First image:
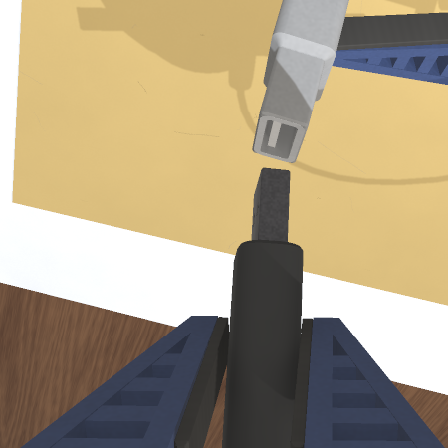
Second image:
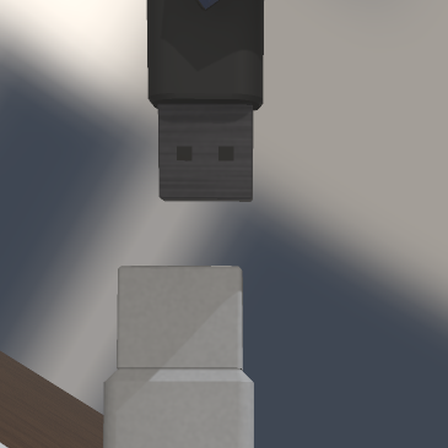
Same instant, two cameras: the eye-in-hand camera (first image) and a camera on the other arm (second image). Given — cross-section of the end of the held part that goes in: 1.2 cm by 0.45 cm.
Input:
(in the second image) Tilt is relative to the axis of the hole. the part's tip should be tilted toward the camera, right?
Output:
yes
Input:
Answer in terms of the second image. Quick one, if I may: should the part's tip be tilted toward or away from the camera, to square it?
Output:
Toward
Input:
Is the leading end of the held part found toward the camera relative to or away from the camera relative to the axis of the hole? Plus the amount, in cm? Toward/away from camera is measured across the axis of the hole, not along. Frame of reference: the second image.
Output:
toward, 0.10 cm
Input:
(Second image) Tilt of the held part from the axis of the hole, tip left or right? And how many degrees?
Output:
right, 1°
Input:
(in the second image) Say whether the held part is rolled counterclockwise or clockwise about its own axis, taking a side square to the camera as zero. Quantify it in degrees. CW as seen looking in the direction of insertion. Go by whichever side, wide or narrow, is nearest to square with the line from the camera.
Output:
clockwise, 4°
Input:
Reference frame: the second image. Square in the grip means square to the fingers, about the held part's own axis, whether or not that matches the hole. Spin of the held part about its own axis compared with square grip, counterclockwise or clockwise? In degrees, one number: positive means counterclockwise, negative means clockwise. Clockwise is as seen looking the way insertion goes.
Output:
-12
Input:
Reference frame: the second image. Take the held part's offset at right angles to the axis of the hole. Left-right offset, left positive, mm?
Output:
-3.1 mm
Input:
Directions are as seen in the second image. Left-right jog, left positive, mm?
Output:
3.1 mm
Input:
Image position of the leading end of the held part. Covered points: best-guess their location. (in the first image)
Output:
(271, 182)
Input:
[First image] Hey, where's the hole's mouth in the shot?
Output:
(278, 140)
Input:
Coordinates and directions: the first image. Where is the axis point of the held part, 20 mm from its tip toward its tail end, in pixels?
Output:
(265, 303)
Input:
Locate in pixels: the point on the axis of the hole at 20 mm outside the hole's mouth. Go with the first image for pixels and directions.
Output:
(248, 247)
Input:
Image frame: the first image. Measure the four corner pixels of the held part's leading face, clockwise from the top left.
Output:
(261, 166), (290, 169), (279, 197), (253, 194)
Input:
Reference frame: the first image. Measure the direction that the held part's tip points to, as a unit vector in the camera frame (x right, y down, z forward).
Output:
[0.01, -0.95, 0.32]
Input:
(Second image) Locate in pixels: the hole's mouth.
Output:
(182, 271)
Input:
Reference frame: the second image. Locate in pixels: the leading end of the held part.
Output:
(206, 200)
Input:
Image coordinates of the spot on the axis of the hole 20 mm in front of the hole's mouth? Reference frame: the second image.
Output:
(183, 122)
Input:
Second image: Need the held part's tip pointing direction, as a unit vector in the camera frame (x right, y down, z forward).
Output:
[-0.01, 0.99, 0.12]
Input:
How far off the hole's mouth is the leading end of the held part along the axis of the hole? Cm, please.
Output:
0.93 cm
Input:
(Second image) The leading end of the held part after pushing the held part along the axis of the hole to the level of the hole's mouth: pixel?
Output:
(206, 270)
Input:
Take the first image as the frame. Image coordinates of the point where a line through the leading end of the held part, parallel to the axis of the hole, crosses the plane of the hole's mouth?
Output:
(284, 133)
